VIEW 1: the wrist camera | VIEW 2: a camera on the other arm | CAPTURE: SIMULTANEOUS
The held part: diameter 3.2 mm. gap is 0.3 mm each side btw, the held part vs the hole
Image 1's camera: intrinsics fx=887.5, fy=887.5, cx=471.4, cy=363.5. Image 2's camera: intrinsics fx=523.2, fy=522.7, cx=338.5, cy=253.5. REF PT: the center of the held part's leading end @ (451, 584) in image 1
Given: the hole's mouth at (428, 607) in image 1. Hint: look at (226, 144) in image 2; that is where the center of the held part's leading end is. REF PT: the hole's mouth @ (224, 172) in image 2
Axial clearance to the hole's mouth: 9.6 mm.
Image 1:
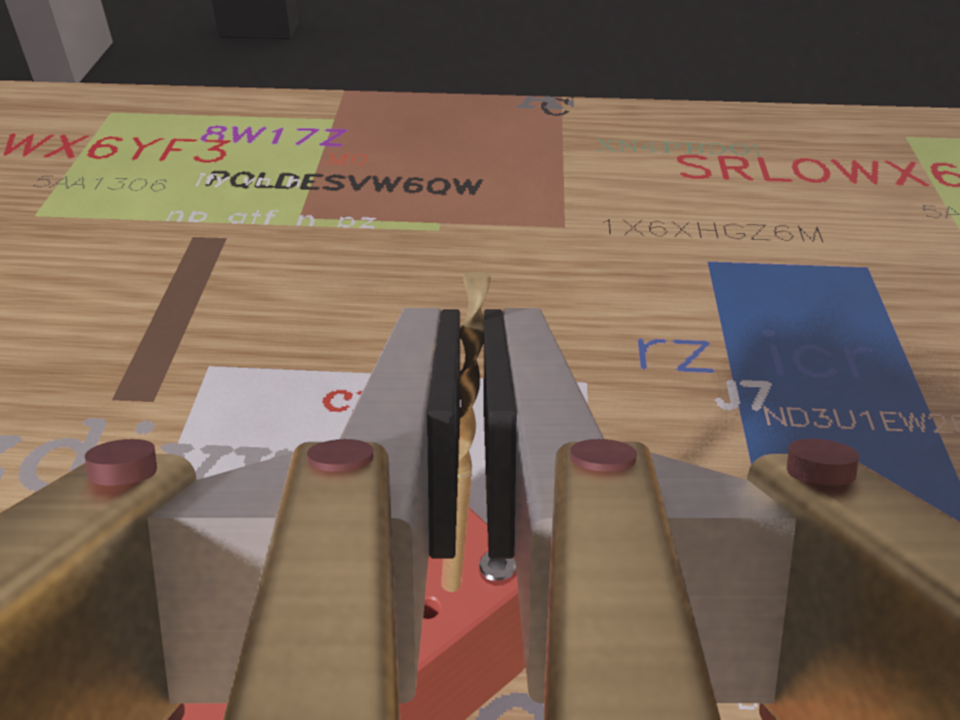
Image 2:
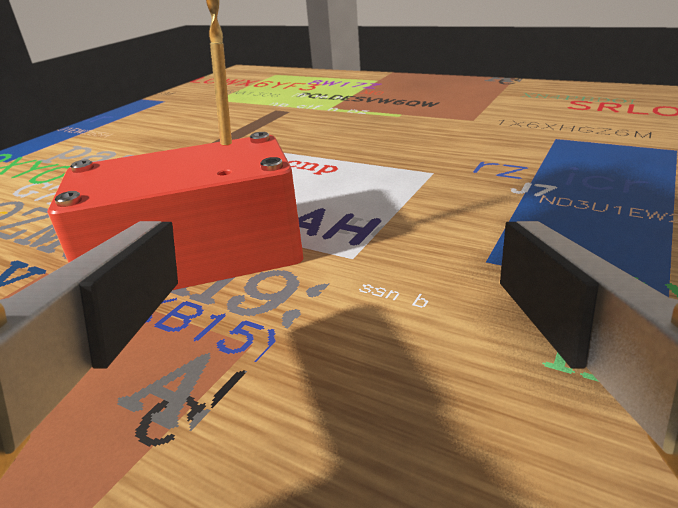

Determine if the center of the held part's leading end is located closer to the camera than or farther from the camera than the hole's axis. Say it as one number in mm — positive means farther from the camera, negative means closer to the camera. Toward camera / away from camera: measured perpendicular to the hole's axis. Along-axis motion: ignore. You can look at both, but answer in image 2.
-3.8

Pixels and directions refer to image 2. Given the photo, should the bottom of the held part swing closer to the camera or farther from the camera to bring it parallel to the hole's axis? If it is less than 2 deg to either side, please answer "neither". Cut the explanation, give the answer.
neither

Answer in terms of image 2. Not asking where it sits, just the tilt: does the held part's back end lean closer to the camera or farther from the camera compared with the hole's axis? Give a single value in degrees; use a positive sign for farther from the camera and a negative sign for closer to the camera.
1

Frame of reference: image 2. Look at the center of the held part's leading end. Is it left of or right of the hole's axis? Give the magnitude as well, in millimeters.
2.0 mm right

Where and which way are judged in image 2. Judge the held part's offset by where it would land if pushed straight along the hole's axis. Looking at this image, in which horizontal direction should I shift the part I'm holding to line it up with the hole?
To the left.

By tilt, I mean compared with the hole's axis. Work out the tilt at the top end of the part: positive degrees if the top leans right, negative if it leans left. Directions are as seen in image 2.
+6°

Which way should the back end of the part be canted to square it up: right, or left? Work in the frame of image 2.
It should be canted left.

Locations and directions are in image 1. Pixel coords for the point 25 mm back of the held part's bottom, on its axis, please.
(460, 475)

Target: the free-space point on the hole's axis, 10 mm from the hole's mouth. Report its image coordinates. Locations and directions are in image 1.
(426, 574)

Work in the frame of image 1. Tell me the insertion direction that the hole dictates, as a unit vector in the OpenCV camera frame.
[0.00, 0.73, 0.69]

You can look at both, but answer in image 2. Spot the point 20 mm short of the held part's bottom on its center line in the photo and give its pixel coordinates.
(219, 69)

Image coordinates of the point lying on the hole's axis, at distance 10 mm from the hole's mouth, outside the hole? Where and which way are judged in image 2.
(217, 139)

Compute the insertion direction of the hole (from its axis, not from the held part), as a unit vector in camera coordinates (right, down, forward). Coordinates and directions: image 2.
[0.08, 0.85, 0.52]

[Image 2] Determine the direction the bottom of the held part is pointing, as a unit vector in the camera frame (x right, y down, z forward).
[-0.02, 0.87, 0.49]

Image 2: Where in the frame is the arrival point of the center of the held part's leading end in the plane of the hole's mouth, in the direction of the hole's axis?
(232, 176)

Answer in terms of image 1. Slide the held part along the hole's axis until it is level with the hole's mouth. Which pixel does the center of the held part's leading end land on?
(452, 616)

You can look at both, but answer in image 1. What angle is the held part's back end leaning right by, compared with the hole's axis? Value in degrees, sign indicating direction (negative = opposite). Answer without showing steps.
4

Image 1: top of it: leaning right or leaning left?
right
